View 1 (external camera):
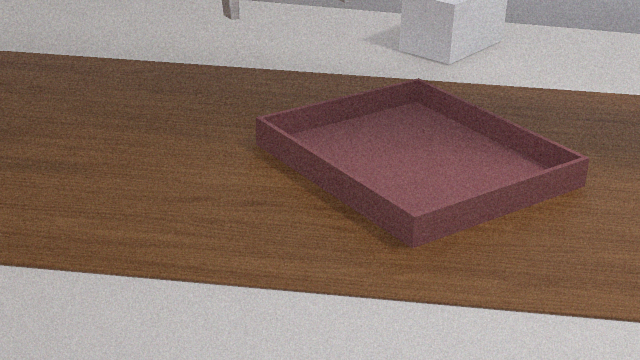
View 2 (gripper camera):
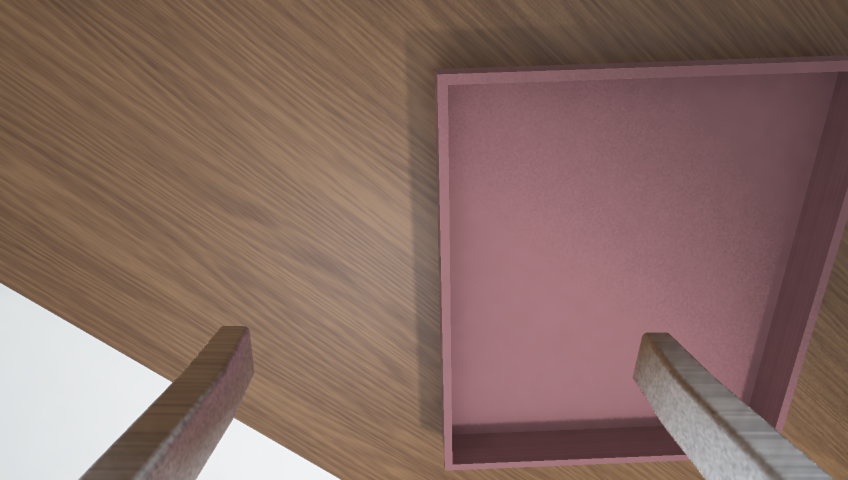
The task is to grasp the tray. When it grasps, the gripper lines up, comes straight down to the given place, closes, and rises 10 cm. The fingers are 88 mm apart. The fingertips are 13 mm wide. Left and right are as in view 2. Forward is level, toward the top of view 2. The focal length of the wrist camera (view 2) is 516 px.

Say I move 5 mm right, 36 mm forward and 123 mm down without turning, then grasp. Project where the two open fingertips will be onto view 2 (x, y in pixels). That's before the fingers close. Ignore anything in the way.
(336, 106) and (544, 113)

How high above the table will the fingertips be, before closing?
7 mm

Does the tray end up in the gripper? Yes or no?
Yes

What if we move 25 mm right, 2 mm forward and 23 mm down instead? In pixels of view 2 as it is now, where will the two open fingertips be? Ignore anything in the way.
(369, 294) and (693, 299)

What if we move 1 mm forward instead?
(251, 348) and (637, 353)
